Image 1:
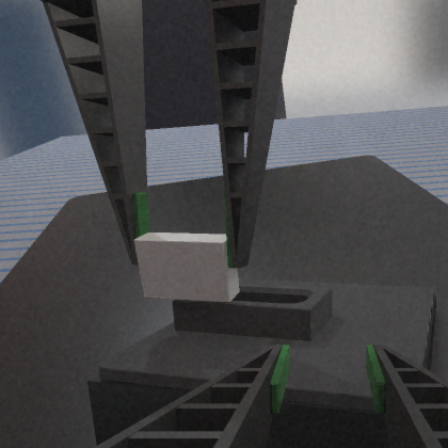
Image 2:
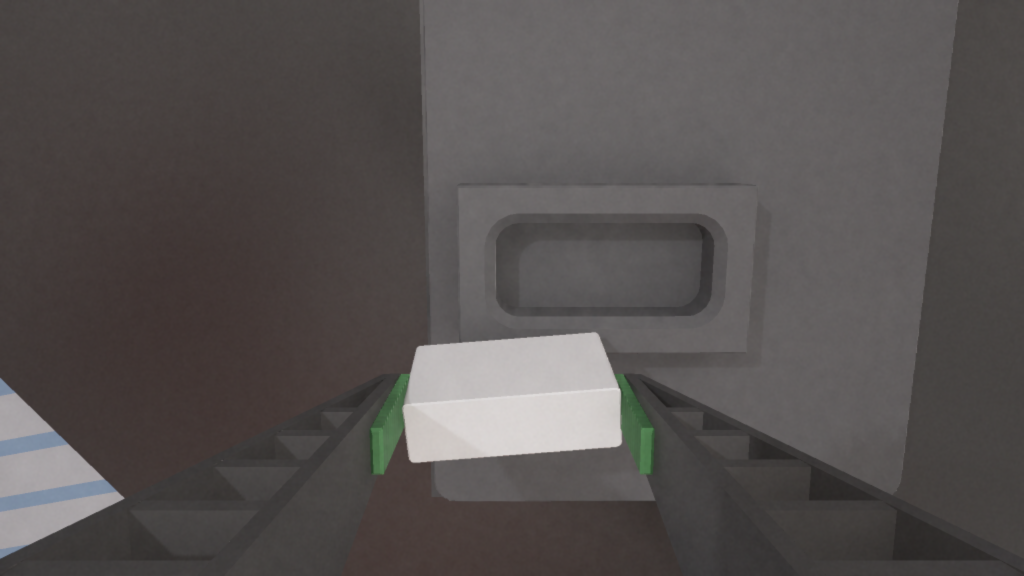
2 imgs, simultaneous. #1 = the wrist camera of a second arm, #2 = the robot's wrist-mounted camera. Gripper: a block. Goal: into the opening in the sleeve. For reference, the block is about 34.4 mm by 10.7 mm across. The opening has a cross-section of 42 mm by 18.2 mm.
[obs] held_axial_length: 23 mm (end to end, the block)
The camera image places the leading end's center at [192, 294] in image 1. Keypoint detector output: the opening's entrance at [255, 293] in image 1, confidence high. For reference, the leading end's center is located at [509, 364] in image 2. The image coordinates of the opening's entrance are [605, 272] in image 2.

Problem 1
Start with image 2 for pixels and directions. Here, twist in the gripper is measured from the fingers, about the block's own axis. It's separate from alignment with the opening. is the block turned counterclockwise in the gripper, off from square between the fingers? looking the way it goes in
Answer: yes
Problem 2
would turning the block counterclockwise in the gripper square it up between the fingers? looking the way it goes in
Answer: no
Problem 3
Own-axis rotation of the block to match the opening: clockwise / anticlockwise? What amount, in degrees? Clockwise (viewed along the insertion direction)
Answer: clockwise, 4°
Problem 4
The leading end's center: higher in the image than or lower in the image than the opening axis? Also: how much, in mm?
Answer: lower, 17.3 mm
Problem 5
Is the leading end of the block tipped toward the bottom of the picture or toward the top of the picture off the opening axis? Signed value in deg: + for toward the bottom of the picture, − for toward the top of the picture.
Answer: -8
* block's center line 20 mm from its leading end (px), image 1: [185, 244]
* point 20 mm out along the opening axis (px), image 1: [253, 245]
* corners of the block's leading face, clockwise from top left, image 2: [415, 345], [598, 331], [600, 382], [422, 396]
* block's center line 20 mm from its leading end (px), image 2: [513, 417]
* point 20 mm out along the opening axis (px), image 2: [623, 293]
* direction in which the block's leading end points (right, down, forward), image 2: [-0.03, -0.33, 0.94]
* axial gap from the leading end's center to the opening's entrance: 3.2 mm
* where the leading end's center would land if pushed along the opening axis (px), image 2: [509, 359]
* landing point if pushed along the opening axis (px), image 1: [193, 302]
